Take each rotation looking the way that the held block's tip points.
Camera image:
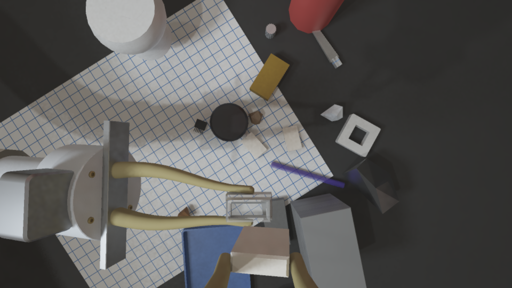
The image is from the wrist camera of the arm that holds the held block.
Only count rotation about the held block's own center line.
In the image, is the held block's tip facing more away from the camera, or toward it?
away
